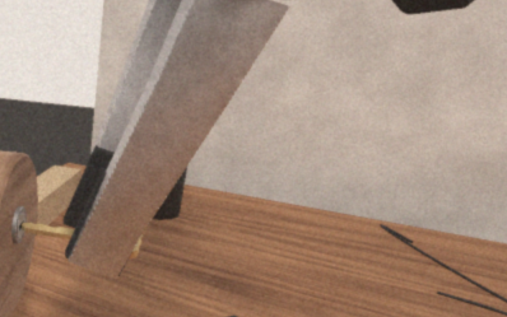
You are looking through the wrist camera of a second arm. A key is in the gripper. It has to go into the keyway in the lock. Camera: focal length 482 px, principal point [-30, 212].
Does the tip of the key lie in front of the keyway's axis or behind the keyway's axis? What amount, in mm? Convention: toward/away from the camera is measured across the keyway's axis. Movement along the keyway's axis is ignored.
Hard to tell from this view: probably between 4 mm in front and 7 mm behind. A closer look or another angle would help.

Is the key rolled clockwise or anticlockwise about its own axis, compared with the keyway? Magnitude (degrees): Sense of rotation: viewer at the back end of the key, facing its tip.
Hard to tell from this view: probably between 21 deg clockwise and 18 deg anticlockwise. A closer look or another angle would help.

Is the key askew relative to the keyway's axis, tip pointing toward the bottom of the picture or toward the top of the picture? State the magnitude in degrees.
up, 1 deg

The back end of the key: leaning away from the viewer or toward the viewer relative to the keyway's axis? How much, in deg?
toward, 3 deg

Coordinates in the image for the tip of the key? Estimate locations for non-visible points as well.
[22, 226]

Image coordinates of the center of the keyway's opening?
[21, 225]

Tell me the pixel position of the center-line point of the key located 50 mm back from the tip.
[124, 242]

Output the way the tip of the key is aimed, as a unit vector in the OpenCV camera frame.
[-0.91, -0.14, 0.39]

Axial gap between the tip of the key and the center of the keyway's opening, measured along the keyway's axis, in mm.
0 mm

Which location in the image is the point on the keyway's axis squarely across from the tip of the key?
[21, 225]

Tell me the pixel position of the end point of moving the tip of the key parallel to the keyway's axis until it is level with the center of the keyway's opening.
[21, 226]

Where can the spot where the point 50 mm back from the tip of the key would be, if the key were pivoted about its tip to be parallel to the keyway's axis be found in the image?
[125, 240]

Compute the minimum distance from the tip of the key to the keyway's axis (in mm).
1 mm
